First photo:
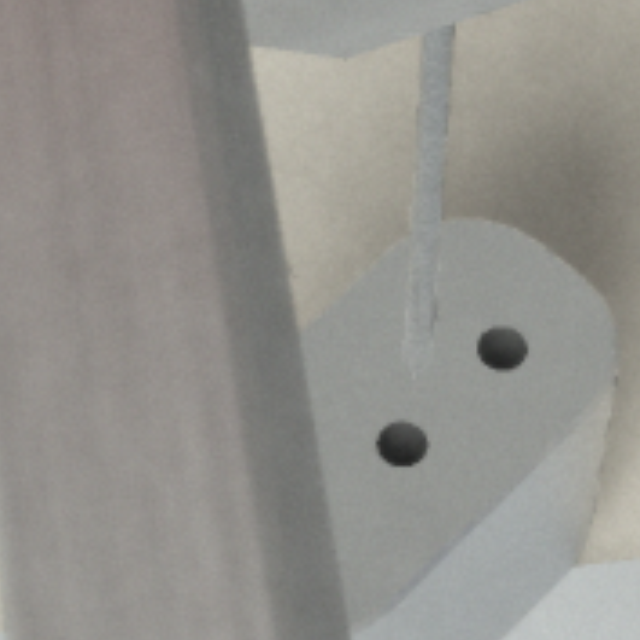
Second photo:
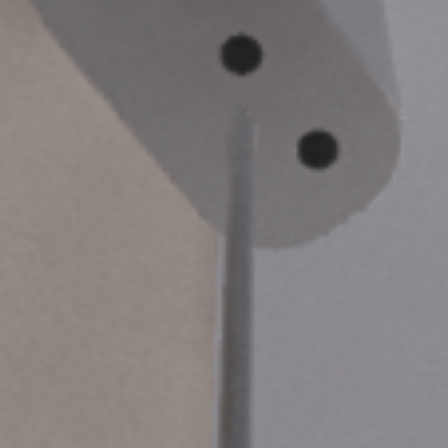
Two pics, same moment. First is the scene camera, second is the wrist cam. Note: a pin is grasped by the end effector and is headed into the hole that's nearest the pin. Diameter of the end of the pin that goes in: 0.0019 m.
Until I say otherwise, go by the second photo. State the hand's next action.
Move the pin 1 mm away from the camera. Then guide it straight in.
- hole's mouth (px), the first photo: [402, 444]
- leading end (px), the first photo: [416, 377]
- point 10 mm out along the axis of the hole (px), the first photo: [405, 375]
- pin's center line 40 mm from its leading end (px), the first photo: [437, 36]
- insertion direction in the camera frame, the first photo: [0.06, 0.53, 0.85]
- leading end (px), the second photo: [242, 106]
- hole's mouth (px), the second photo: [241, 55]
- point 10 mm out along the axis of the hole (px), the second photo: [240, 115]
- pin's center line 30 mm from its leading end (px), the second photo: [236, 355]
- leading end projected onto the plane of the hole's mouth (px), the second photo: [243, 47]
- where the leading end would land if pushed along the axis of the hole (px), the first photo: [412, 445]
